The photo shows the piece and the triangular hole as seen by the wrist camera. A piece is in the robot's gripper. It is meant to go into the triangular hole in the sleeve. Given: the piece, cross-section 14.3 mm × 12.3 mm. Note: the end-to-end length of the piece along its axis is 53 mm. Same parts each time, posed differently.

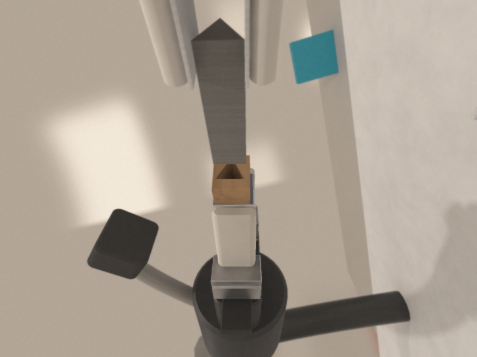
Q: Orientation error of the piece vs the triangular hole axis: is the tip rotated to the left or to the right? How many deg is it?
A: 0 degrees
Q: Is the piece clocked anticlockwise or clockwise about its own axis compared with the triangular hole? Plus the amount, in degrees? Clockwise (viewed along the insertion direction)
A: 0 degrees
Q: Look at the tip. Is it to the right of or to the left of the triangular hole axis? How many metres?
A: 0.0000 m
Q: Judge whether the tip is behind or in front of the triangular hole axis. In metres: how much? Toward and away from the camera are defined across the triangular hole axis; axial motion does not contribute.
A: 0.0000 m
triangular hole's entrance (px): [231, 171]
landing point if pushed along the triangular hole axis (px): [231, 171]
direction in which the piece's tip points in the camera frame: [0.03, 0.56, 0.83]

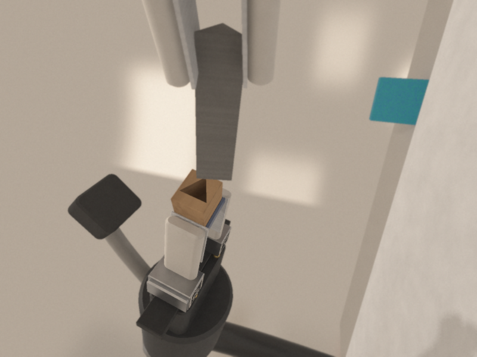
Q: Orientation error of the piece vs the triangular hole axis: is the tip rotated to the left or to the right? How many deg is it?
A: left, 3 degrees
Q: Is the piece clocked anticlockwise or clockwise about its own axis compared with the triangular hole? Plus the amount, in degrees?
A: anticlockwise, 24 degrees
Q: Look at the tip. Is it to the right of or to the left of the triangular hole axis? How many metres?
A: right, 0.0080 m
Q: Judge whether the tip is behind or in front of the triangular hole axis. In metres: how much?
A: in front, 0.0049 m
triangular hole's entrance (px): [197, 189]
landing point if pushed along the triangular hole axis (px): [214, 197]
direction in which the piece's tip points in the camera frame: [-0.10, 0.72, 0.68]

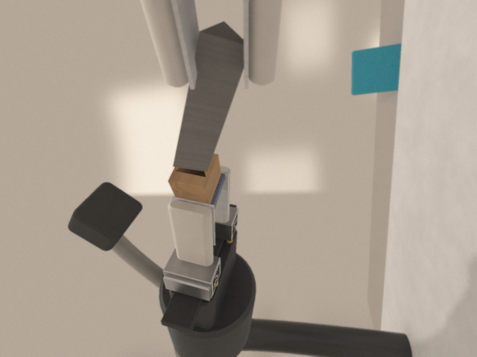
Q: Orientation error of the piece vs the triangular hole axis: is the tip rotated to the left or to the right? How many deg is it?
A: left, 21 degrees
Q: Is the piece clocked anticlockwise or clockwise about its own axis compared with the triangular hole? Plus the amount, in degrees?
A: anticlockwise, 19 degrees
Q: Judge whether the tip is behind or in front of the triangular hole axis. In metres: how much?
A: in front, 0.0053 m
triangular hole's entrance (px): [193, 166]
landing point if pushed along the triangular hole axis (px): [194, 175]
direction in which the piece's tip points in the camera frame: [-0.31, 0.62, 0.72]
